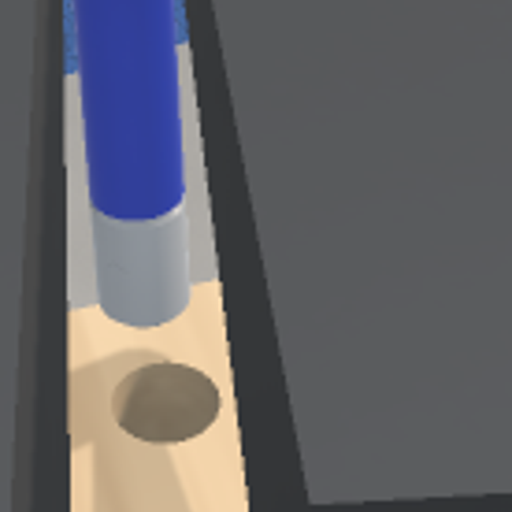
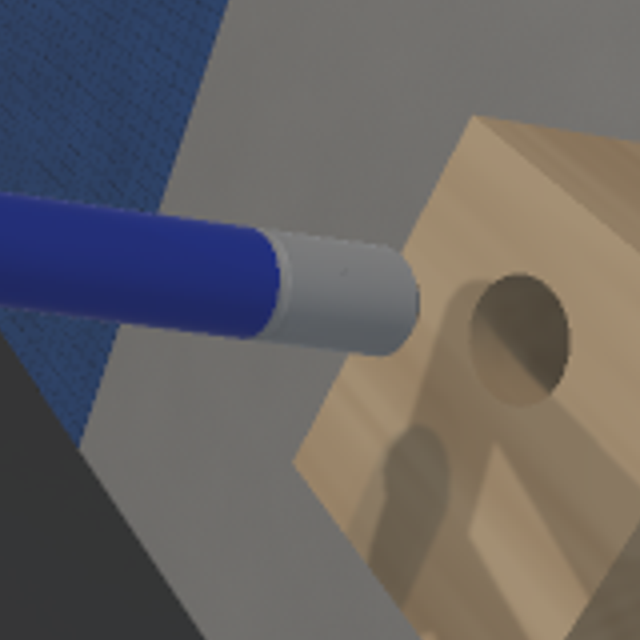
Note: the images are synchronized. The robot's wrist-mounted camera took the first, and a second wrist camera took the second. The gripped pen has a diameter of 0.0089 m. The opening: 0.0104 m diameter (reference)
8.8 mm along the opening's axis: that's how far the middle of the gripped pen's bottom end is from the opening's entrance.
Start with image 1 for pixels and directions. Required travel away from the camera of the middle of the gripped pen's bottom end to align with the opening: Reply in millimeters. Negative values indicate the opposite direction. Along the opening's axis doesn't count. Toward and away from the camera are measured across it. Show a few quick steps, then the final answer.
Image 1: leading end at (144, 302), opening at (165, 401)
Image 2: leading end at (389, 302), opening at (517, 339)
Let g be the gap along the axis, d the offset away from image 1's camera, and s the offset to the right in image 1
s ≈ -1.4 mm
In image 1 it looks 8.8 mm out along the axis: 0.72 g + 0.69 d = 8.8
In image 2 it looks -1.5 mm across the axis (down is positive): -0.69 d - 0.72 s = -1.5
Solving: g = 8.7 mm, d = 3.6 mm
=> -3.6
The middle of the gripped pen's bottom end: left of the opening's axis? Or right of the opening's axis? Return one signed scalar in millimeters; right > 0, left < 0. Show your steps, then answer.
Leading end at (144, 302), opening at (165, 401)
Gap along the axis ≈ 8.8 mm
Pushed straight in, it lands at (149, 375)
Its miss has a component of 14.3 px left
Scale that way ≈ 10.41 px/mm
Offset = 14.3 / 10.41 = 1.4 mm
=> -1.4
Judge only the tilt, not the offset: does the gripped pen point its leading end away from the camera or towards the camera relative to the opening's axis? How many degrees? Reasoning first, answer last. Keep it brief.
If it were straight, the gripped pen would be seen about 50° from end-on
It's seen about 49° from end-on
Its tail end leans 50 - 49 = 1° towards the camera, so its leading end points away from the camera
=> away, 1°
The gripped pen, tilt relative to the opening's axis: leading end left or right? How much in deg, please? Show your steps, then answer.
Leading end at (144, 302)
30 mm back along its center line: (125, 31)
If it were straight, that would be at (126, 30)
The difference has a component of 1.3 px left
At about 11.36 px/mm, that's 1.3 / 11.36 = 0.1 mm
Its tail end leans asin(0.1 / 30) = 0° that way
=> 0°
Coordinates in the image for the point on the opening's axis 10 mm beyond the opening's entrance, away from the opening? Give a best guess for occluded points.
(160, 318)
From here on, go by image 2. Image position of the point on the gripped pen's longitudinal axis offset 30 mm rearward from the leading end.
(46, 255)
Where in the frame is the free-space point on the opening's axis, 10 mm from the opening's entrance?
(405, 324)
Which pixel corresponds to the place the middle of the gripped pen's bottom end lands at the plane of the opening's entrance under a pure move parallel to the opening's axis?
(485, 316)
